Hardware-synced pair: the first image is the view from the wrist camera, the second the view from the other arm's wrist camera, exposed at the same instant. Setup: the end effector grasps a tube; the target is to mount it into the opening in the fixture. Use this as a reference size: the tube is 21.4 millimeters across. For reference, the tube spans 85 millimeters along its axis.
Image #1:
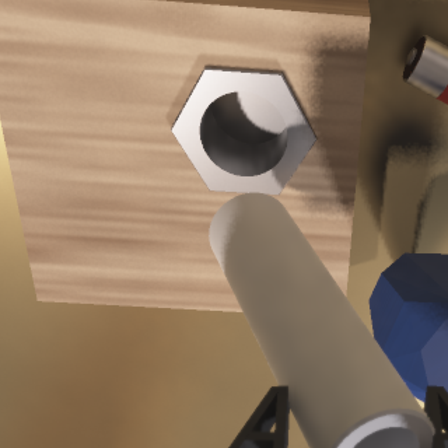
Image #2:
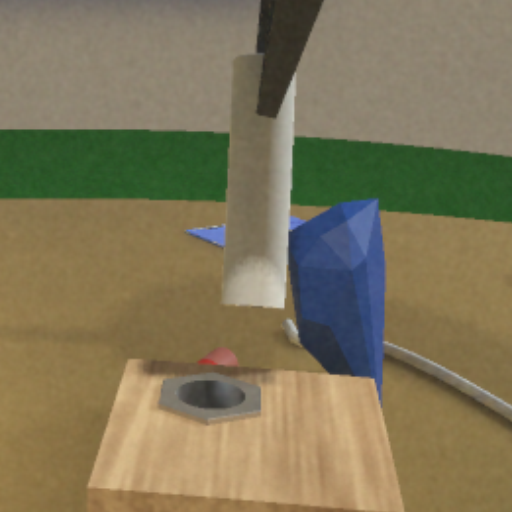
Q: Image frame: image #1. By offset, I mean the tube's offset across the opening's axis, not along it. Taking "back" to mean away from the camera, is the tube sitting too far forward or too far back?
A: too far back
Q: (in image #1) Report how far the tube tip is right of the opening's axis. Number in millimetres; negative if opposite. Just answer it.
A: 6.7
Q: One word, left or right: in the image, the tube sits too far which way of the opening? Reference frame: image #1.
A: right
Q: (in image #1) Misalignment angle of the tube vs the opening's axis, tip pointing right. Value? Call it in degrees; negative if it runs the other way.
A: -20
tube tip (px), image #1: [250, 231]
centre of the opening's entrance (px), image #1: [243, 135]
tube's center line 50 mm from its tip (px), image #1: [315, 343]
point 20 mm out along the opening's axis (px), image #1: [236, 165]
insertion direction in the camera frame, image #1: [-0.02, -0.62, 0.78]
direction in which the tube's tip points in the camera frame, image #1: [-0.37, -0.59, 0.72]
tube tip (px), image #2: [252, 306]
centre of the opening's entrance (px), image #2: [210, 394]
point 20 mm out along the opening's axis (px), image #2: [214, 340]
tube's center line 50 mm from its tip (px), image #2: [260, 160]
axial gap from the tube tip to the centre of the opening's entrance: 32.0 mm
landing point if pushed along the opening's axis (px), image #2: [246, 391]
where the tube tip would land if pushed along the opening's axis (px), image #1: [259, 177]
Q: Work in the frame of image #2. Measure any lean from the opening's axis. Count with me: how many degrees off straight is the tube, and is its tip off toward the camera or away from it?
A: 20 degrees, toward the camera.
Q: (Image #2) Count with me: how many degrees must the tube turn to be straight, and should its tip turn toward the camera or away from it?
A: 20 degrees, away from the camera.
